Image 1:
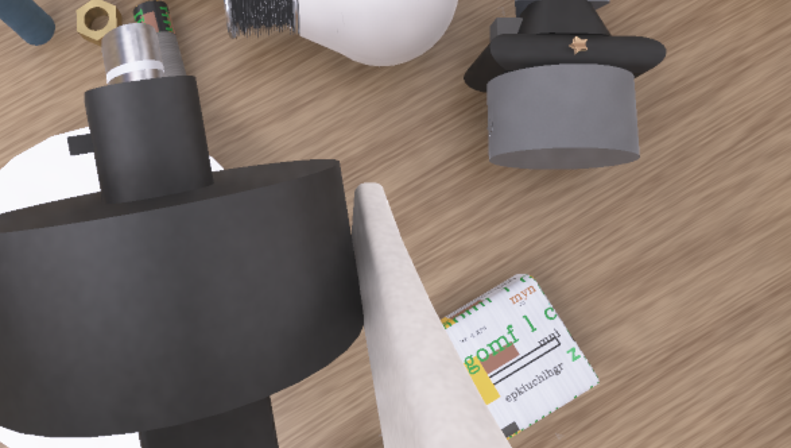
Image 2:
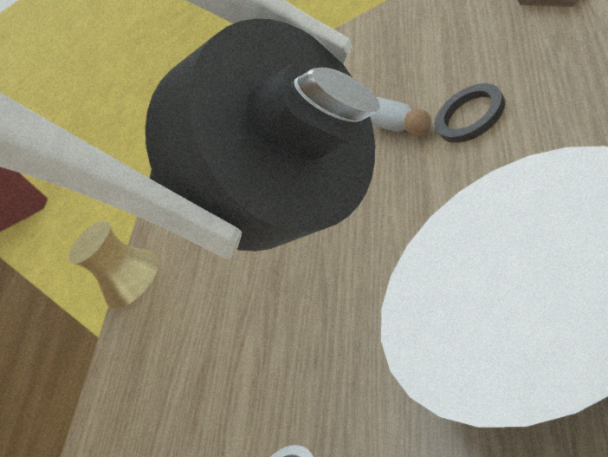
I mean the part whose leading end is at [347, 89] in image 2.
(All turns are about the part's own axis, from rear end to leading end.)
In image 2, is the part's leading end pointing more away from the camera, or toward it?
toward
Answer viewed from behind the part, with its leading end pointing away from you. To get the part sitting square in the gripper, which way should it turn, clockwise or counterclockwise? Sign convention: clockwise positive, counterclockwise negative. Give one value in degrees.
-18
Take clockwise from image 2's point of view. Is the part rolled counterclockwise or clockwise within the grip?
counterclockwise
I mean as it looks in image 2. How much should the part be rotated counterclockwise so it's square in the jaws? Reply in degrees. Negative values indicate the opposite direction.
-18
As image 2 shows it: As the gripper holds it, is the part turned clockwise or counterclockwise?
counterclockwise
